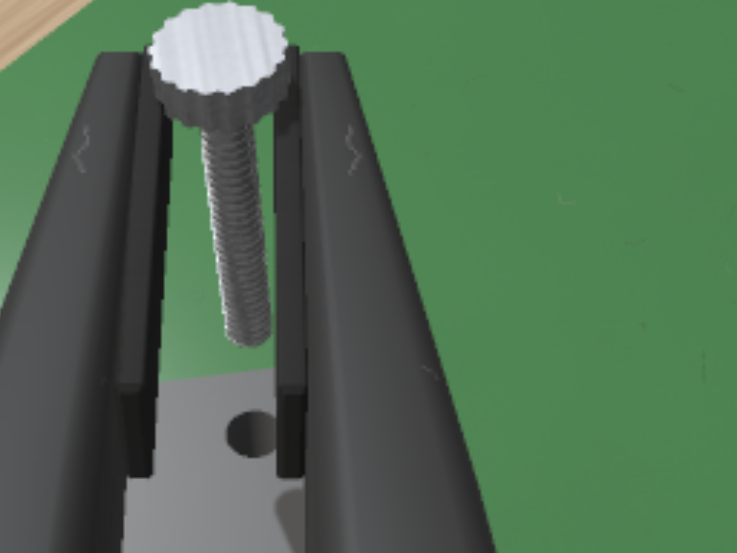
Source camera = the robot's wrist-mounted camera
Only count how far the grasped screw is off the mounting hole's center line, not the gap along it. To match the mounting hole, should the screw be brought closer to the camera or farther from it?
Closer

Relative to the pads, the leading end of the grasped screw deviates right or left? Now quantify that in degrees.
4 deg right

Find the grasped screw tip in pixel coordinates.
(249, 330)

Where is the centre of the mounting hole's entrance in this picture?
(254, 433)

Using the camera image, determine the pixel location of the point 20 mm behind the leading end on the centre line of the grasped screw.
(234, 199)

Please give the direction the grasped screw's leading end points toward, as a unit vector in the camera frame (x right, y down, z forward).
[0.06, 0.74, 0.66]

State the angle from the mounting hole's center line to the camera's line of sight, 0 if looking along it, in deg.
35

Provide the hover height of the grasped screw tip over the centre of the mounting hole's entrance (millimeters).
17

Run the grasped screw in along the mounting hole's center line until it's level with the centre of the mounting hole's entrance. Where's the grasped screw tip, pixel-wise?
(254, 425)
